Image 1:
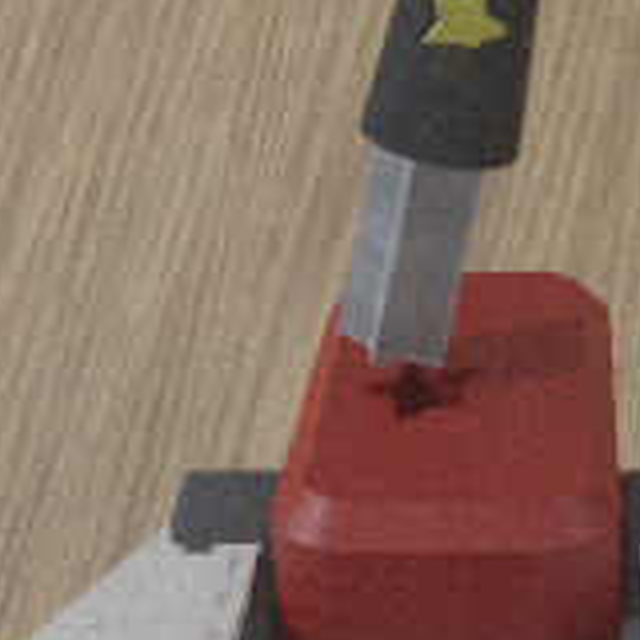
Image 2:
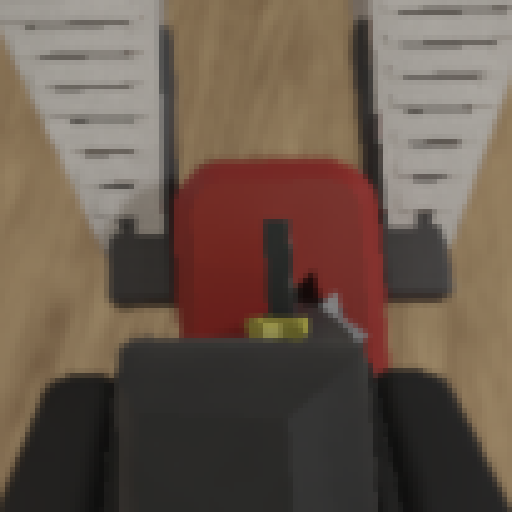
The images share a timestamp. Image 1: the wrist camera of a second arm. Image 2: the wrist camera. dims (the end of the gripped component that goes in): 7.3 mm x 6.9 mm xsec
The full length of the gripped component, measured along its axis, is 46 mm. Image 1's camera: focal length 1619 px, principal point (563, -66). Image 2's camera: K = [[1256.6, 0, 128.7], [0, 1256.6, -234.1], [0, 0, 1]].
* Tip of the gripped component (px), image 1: (395, 343)
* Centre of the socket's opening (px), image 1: (424, 388)
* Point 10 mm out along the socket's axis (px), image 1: (421, 243)
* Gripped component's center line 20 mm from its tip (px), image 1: (458, 50)
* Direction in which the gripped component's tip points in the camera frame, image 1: [-0.21, 0.95, 0.22]
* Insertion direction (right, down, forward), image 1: [0.00, 0.97, 0.25]
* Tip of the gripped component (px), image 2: (326, 332)
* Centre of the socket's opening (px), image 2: (303, 313)
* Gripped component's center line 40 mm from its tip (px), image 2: (235, 444)
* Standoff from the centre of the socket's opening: 2.4 mm
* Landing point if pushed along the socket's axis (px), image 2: (324, 328)
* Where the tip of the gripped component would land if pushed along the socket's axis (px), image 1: (396, 377)

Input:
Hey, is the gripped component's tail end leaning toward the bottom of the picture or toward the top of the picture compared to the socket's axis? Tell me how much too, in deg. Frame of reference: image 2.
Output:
Down, 2°

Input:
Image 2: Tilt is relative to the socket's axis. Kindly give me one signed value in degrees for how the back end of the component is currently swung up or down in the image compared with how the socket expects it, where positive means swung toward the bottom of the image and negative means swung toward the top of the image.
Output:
+2°

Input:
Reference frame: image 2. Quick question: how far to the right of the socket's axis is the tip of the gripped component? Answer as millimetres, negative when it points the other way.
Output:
2.0

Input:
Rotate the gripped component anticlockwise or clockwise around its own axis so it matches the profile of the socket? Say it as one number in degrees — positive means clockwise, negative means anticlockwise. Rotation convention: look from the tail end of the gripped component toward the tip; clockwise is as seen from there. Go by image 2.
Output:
0

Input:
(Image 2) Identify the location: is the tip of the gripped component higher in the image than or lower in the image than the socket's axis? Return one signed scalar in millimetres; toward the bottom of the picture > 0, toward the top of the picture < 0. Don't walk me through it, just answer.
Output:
1.3

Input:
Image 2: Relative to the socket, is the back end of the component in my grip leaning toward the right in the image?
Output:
No

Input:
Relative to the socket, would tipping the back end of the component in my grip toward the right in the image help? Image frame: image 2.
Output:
Yes

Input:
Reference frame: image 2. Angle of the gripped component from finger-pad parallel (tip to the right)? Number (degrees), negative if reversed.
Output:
12
